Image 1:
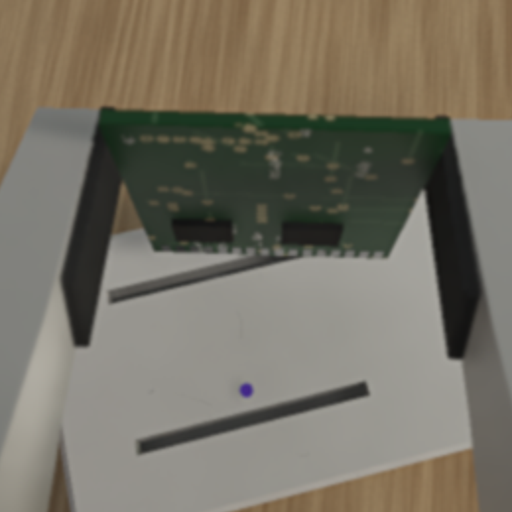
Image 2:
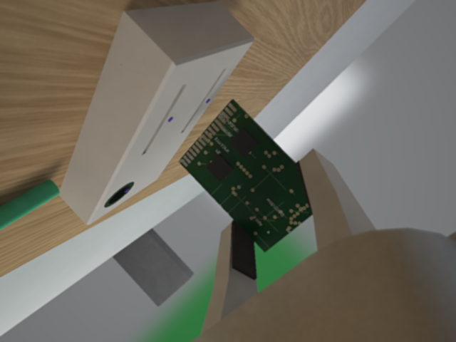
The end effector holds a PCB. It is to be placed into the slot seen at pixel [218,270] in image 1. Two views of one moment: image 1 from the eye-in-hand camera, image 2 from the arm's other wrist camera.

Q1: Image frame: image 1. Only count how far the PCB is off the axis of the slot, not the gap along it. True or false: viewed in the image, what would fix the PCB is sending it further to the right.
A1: False
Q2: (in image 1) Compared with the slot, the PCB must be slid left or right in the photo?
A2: Left
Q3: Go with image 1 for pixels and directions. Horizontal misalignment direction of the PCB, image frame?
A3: right
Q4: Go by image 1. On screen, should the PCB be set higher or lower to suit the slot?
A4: lower
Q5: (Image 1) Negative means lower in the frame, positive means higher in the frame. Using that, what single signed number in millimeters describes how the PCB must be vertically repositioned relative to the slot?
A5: -1 mm
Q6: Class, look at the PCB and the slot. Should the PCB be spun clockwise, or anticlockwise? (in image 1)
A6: anticlockwise
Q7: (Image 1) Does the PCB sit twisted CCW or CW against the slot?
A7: It sits twisted 15.7° CW.
